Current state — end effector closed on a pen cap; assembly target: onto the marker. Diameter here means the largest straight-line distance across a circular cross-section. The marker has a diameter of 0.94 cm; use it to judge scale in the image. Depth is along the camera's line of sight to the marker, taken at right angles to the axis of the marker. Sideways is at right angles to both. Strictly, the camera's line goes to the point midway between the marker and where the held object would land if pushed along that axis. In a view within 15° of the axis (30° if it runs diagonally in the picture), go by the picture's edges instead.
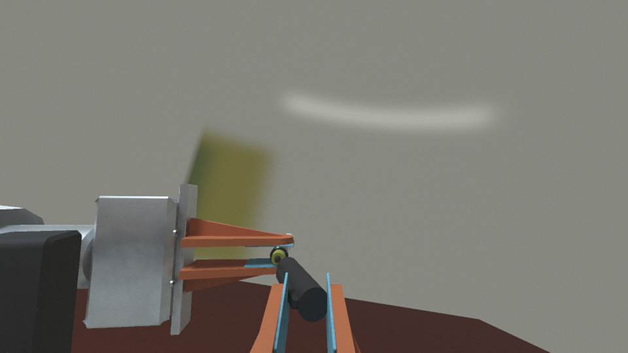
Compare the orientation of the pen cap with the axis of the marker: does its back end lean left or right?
Right
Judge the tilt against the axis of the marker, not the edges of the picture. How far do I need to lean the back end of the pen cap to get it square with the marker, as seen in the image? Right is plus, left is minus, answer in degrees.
-15°
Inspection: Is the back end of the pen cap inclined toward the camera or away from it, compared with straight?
The back end is inclined 8° toward the camera.
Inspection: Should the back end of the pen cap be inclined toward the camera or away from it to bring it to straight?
The back end should be inclined 8° away from the camera.
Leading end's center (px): [287, 267]
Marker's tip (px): [276, 260]
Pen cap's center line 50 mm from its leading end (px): [309, 297]
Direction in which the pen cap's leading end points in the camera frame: [-0.30, 0.10, 0.95]
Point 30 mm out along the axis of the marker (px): [268, 274]
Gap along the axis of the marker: 8.1 mm
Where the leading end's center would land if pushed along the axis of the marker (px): [288, 264]
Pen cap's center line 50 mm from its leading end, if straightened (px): [275, 300]
